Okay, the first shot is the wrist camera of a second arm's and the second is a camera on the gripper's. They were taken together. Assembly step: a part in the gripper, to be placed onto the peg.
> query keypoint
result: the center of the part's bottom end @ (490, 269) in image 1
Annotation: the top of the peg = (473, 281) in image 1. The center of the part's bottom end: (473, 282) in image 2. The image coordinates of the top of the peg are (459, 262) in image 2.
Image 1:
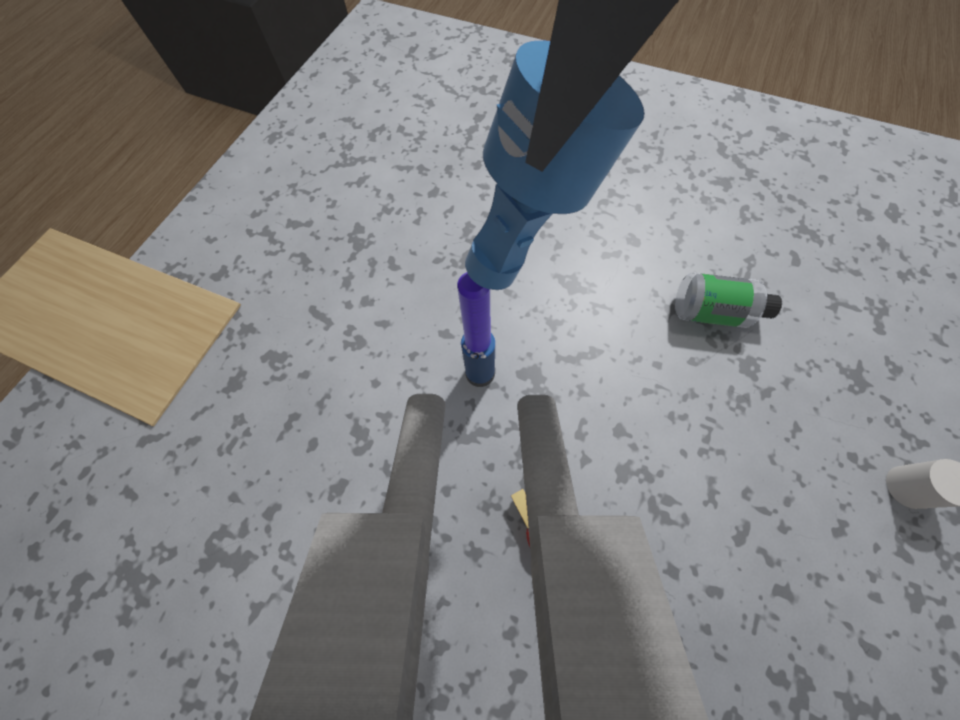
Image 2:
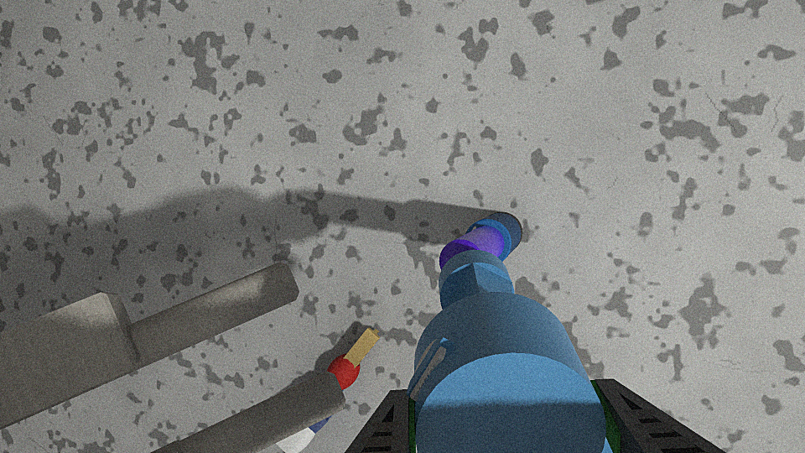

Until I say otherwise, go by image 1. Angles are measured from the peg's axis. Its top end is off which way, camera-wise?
Away from the camera.
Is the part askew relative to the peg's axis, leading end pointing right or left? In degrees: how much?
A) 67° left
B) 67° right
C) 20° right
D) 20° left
D
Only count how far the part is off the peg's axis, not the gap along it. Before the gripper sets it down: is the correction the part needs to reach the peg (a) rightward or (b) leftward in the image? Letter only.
b
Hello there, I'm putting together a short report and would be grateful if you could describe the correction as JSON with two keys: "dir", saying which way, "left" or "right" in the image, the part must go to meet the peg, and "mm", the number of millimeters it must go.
{"dir": "left", "mm": 6.7}
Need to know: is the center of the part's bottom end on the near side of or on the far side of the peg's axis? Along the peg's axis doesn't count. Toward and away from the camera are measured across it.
far side
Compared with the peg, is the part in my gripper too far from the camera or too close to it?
It's too far from the camera.
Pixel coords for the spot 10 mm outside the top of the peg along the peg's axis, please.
(472, 267)
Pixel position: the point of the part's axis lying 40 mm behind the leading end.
(532, 183)
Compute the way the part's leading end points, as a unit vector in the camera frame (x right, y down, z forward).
[-0.30, 0.48, 0.82]
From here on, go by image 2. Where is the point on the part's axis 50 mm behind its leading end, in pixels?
(496, 377)
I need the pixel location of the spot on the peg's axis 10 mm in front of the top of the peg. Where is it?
(453, 267)
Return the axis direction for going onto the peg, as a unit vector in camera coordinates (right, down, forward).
[0.27, -0.08, 0.96]
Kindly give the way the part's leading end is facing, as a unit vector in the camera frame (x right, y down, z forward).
[0.01, -0.33, 0.94]
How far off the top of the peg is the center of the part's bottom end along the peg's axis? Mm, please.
4.6 mm
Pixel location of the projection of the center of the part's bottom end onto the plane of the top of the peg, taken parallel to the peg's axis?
(476, 279)
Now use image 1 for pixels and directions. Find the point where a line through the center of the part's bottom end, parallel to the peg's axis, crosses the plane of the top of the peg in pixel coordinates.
(490, 276)
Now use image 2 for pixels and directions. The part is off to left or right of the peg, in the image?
Right
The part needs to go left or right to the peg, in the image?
Left
